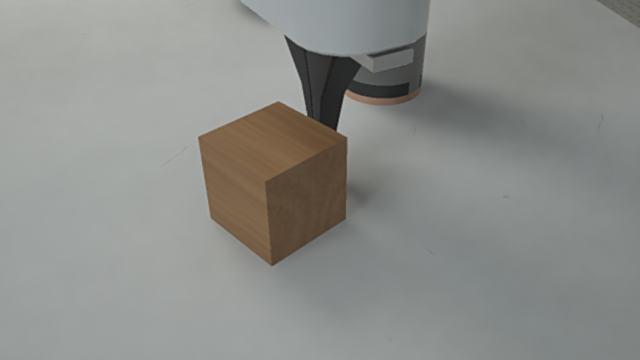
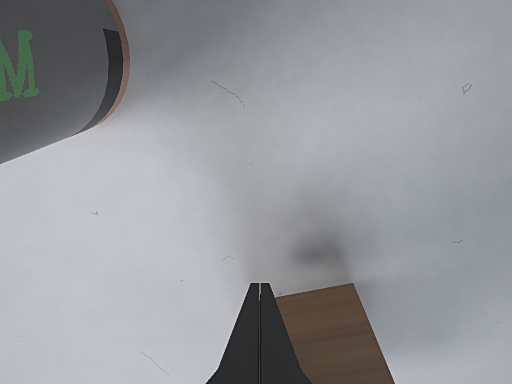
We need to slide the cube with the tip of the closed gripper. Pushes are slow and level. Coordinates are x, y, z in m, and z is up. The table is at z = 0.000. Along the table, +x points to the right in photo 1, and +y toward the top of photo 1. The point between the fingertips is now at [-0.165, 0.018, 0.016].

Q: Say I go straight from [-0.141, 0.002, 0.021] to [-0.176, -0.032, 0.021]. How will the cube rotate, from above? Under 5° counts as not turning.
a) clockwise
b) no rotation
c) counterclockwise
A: a
